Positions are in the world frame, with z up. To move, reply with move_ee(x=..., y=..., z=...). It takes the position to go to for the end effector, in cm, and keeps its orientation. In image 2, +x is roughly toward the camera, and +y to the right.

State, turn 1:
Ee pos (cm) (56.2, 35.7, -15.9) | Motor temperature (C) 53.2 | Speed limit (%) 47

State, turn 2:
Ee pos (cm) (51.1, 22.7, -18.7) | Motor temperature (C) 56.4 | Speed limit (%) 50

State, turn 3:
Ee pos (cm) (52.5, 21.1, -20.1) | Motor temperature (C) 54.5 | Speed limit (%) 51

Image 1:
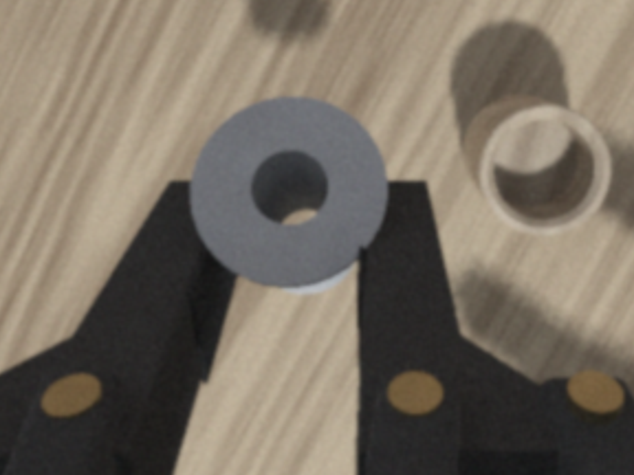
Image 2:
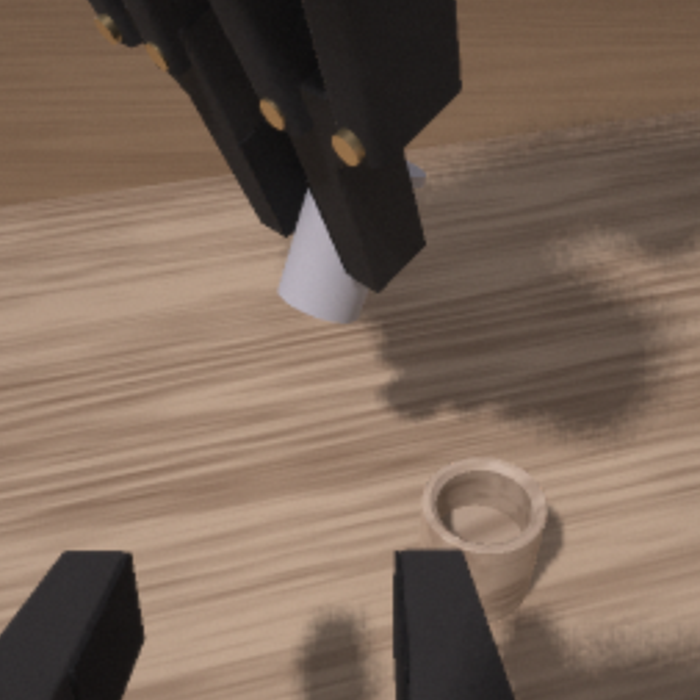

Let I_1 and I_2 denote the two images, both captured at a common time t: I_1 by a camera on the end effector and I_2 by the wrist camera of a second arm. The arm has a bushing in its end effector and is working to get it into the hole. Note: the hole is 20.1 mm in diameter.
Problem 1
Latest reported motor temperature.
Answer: 54.5 C
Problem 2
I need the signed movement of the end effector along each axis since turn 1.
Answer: (-3.7, -14.6, -4.2)
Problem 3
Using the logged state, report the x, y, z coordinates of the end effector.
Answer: (52.5, 21.1, -20.1)
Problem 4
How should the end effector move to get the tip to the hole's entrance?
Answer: move_ee(x=55.6, y=24.3, z=-23.0)
